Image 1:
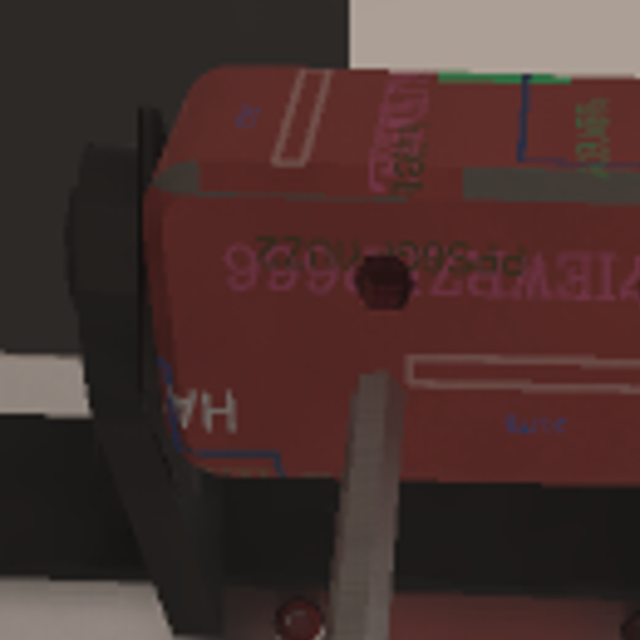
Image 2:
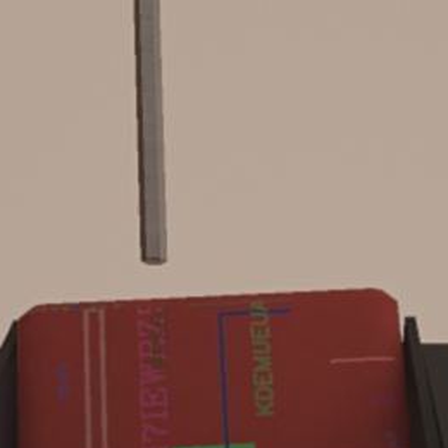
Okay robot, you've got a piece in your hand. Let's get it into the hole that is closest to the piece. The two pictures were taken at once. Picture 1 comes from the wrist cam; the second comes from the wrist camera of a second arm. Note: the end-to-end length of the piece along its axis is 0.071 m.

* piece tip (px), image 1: (378, 393)
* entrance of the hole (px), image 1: (383, 283)
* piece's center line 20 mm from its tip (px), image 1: (361, 578)
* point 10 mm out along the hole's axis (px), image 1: (371, 349)
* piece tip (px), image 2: (154, 262)
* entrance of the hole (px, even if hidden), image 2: (159, 329)
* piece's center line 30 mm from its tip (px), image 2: (147, 36)
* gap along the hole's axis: 7.6 mm
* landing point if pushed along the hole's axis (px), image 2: (156, 320)
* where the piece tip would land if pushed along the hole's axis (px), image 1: (387, 342)
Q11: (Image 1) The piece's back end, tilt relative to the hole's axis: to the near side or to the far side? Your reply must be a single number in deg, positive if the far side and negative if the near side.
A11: 4.8
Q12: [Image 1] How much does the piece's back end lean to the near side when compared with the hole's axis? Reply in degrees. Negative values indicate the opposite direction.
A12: -4.8
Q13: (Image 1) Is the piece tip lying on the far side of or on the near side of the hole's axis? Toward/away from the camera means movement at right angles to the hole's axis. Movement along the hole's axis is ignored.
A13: far side
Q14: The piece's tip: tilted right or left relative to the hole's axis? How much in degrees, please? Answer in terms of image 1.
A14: left, 2.3 degrees
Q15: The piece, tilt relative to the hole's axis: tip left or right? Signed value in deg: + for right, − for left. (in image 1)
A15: -2.3
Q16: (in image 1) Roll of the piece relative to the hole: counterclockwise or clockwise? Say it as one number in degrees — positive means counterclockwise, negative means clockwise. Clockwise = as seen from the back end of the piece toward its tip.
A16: 6.4
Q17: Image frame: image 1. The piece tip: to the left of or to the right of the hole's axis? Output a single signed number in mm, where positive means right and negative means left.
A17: 0.9
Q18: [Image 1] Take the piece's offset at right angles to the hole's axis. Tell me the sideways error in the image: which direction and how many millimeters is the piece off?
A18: Right, 0.9 mm
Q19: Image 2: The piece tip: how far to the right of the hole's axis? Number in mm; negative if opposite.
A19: -0.4
